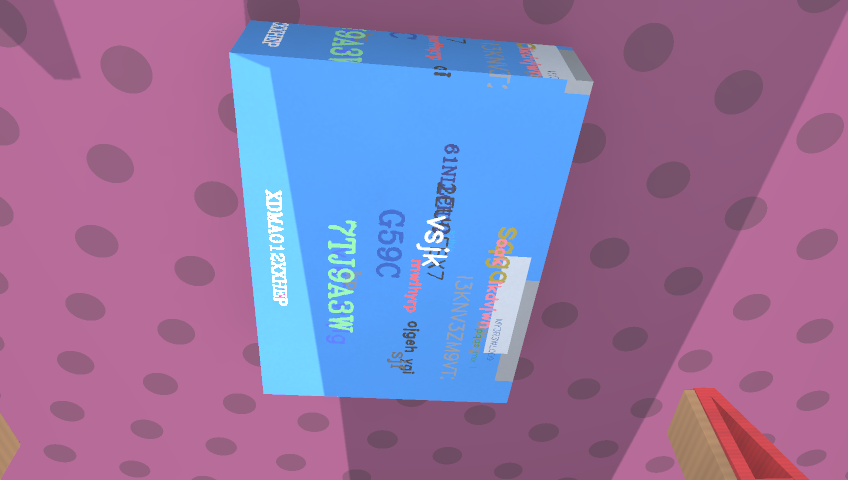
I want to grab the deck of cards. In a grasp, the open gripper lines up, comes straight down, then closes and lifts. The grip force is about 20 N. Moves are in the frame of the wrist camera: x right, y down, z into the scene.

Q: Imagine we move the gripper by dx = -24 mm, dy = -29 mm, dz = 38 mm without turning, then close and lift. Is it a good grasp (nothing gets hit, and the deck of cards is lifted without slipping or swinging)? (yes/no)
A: no
